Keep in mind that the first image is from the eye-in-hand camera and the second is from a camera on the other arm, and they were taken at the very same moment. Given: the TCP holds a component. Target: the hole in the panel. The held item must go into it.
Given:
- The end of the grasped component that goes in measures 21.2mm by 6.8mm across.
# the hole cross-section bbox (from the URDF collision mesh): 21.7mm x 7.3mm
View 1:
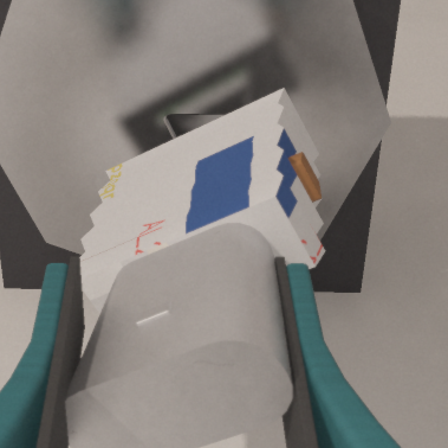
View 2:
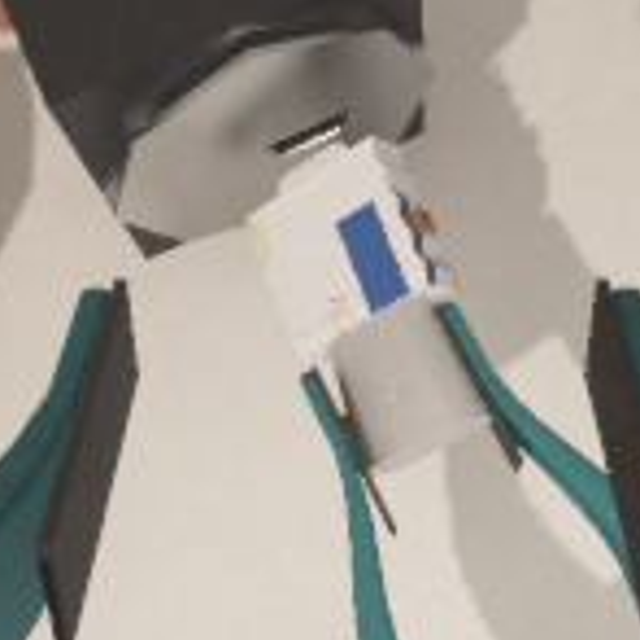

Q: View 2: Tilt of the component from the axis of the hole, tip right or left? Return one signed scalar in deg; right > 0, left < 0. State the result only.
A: 5
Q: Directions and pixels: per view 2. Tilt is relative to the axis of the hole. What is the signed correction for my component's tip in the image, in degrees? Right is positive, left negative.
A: -5°
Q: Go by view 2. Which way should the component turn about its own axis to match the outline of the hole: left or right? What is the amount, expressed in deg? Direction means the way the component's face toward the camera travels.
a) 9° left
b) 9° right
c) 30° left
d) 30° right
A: d
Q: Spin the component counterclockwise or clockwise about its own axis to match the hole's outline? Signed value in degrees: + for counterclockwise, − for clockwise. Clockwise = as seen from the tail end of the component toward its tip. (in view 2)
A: -30
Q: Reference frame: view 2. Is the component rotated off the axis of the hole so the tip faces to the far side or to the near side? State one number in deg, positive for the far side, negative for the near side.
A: 1
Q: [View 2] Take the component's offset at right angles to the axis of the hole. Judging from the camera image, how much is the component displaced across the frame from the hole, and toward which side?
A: 1.8 mm toward the left
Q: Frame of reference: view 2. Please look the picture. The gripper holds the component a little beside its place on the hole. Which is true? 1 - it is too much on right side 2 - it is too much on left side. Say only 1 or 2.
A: 2
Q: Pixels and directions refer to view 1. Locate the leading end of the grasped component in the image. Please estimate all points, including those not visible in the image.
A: (212, 147)
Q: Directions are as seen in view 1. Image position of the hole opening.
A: (221, 132)
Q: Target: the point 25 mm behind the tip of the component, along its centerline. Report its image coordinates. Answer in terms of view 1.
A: (201, 217)
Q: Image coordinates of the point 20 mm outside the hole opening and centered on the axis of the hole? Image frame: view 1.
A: (224, 184)
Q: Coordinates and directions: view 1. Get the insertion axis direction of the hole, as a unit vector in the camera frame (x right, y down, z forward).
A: [0.02, -0.54, 0.84]
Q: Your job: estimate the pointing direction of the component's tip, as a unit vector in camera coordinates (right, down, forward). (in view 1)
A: [0.11, -0.53, 0.84]
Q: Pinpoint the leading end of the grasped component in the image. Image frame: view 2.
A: (314, 162)
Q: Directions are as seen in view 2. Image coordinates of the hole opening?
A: (310, 135)
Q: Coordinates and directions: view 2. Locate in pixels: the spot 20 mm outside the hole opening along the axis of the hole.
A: (347, 208)
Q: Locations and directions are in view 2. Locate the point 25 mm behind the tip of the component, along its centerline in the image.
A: (352, 258)
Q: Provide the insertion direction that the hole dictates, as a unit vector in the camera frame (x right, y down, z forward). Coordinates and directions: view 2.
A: [-0.43, -0.83, 0.35]
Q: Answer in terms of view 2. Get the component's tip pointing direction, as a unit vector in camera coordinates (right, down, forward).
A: [-0.35, -0.86, 0.36]
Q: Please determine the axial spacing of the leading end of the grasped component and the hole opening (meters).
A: 0.0066
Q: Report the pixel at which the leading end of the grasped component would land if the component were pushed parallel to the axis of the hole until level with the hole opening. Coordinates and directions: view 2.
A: (303, 138)
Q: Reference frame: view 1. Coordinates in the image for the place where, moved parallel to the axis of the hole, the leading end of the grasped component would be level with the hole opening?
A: (212, 132)
